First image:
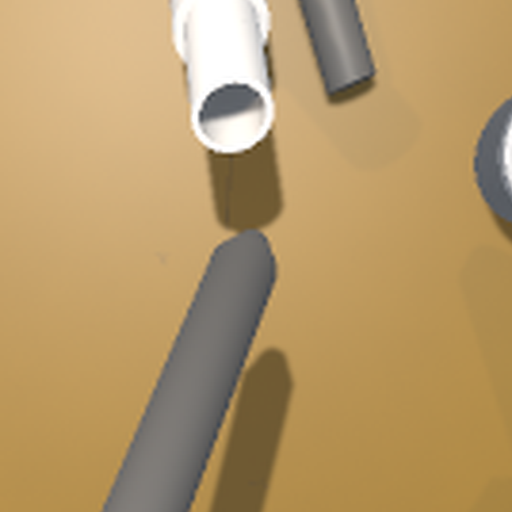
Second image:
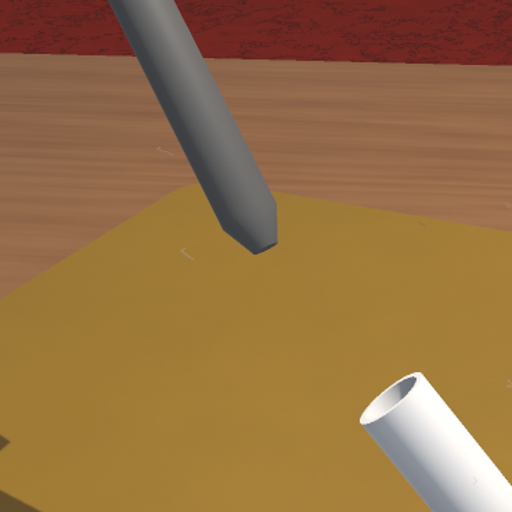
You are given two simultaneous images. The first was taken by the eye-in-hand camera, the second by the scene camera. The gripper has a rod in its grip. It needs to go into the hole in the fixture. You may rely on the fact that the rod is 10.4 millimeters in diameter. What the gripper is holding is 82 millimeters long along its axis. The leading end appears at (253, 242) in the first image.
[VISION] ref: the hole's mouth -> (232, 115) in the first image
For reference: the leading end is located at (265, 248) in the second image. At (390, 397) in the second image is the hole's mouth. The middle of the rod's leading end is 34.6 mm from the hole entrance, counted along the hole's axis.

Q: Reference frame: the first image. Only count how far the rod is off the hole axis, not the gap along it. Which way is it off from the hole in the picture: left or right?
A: Right
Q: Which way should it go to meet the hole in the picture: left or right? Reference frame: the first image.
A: Left
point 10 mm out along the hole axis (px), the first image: (236, 148)
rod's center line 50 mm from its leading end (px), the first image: (158, 479)
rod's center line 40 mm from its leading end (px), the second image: (164, 47)
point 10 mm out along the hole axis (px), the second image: (355, 354)
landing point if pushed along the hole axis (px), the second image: (388, 400)
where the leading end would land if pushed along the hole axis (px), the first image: (236, 115)
